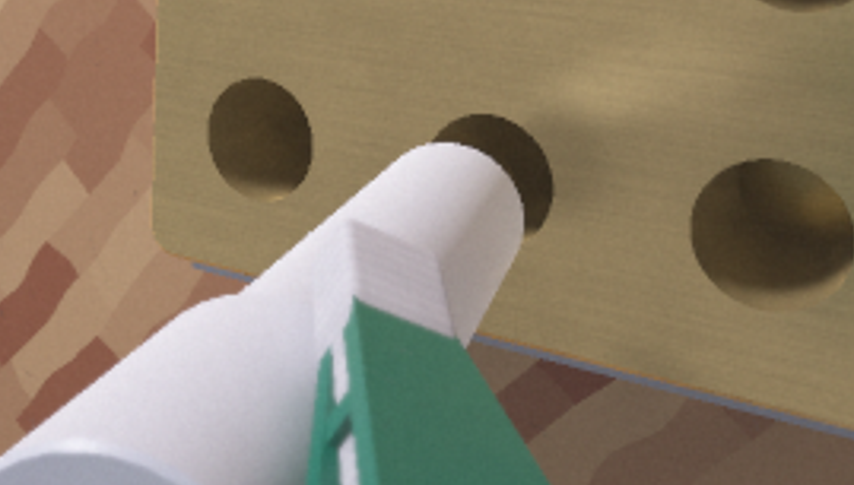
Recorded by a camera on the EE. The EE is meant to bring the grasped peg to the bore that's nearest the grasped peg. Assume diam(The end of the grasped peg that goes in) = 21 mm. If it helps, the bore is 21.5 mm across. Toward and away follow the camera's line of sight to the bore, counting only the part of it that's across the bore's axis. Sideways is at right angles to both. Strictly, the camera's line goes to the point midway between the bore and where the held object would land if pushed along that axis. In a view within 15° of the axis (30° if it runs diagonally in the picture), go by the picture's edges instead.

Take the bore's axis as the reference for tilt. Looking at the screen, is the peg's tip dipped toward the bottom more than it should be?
No
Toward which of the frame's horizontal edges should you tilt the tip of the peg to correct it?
Toward the bottom edge
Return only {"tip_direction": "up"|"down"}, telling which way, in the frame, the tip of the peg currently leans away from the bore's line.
{"tip_direction": "up"}
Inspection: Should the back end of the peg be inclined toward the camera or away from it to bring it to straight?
The back end should be inclined 10° away from the camera.
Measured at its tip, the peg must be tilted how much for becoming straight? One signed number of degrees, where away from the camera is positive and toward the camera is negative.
-10°
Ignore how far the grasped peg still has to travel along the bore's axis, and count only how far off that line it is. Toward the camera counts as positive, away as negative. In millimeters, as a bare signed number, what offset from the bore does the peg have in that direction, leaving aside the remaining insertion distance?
1.9
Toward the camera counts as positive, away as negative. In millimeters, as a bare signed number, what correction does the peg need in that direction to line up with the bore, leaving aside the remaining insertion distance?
-1.9
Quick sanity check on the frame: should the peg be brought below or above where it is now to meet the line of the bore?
Above
